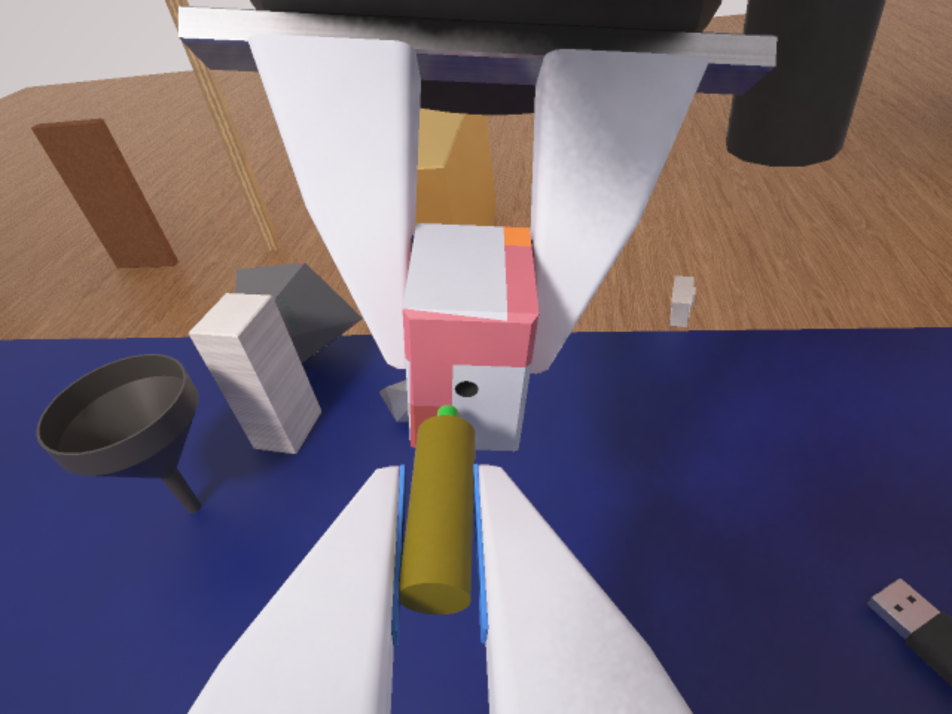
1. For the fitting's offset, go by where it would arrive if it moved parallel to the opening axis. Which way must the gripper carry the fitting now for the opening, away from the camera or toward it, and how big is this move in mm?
Toward the camera, 2.8 mm.
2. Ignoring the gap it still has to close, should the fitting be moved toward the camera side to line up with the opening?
Yes
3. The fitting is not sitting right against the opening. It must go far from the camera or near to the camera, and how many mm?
Near to the camera, by 2.8 mm.
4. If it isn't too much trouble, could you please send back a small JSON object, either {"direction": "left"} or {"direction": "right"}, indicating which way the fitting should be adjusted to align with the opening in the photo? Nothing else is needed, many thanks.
{"direction": "right"}
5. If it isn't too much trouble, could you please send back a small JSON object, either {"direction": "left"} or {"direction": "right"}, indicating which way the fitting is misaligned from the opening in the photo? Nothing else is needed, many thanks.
{"direction": "left"}
